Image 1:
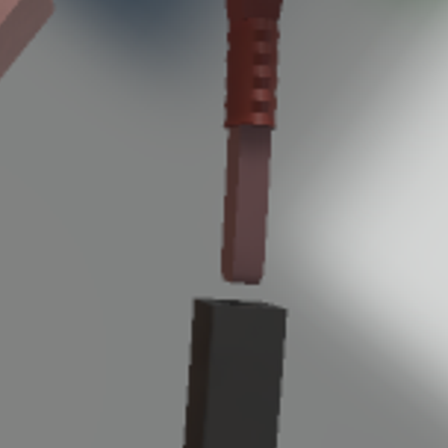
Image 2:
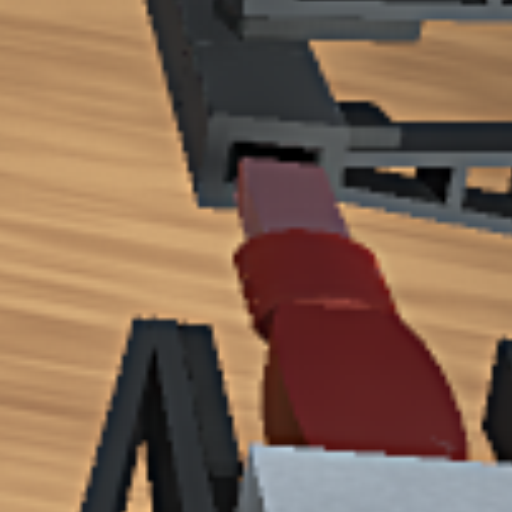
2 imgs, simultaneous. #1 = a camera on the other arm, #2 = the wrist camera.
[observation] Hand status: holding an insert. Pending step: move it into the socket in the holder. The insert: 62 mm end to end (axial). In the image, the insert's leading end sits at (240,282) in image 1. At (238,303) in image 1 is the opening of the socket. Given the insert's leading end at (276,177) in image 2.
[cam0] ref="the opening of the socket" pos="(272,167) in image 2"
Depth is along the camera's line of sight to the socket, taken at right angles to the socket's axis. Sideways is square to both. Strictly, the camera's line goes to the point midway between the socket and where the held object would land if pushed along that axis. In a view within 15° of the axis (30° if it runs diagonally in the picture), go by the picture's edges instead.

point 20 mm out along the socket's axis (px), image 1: (248,101)
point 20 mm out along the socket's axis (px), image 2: (311,282)
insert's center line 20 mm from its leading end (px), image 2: (316,292)
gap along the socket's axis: 2.0 mm
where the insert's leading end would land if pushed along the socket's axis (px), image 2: (272,166)
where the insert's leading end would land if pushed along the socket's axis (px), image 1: (239,303)
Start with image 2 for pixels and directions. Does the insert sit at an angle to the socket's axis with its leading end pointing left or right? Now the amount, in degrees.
0°
